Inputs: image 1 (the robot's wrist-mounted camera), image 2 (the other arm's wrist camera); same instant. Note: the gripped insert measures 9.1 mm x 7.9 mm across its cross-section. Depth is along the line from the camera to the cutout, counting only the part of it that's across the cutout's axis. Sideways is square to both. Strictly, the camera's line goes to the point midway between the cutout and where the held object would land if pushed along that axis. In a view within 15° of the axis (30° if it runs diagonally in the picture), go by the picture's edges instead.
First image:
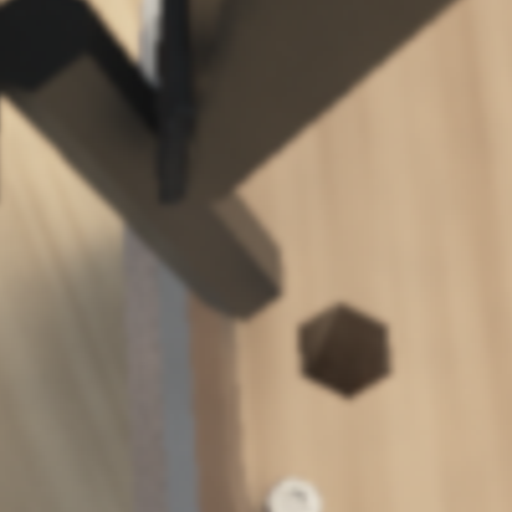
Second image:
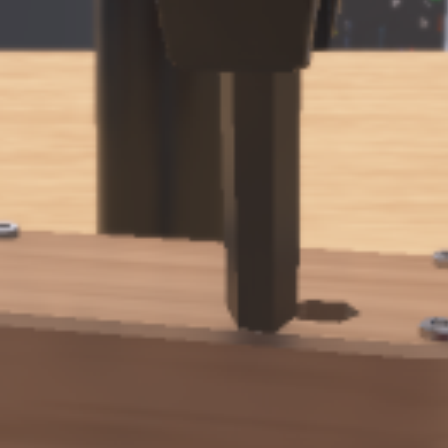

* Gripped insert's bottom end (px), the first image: (242, 278)
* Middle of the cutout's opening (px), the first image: (344, 350)
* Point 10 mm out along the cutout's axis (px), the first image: (361, 312)
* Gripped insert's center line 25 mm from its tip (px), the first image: (159, 181)
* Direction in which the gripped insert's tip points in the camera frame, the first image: [0.37, 0.30, 0.88]
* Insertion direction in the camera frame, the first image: [0.00, 0.36, 0.93]
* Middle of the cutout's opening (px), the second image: (322, 311)
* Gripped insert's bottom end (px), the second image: (262, 310)
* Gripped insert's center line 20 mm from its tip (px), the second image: (261, 179)
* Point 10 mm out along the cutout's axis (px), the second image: (325, 237)
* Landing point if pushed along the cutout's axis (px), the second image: (261, 330)
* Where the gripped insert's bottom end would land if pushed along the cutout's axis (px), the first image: (240, 288)
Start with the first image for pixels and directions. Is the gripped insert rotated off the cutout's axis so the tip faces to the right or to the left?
Right
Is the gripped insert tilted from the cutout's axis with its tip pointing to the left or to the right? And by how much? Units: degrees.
19 deg right
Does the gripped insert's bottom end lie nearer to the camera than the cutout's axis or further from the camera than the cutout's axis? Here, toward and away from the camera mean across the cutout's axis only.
Further
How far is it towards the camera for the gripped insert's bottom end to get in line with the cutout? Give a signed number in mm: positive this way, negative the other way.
+2.6
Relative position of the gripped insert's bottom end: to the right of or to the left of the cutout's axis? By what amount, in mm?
11.3 mm left
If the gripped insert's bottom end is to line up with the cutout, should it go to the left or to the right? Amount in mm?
11.3 mm right
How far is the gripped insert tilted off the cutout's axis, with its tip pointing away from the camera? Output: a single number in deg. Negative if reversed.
+10
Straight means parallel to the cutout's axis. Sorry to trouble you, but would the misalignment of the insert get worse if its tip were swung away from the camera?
Yes
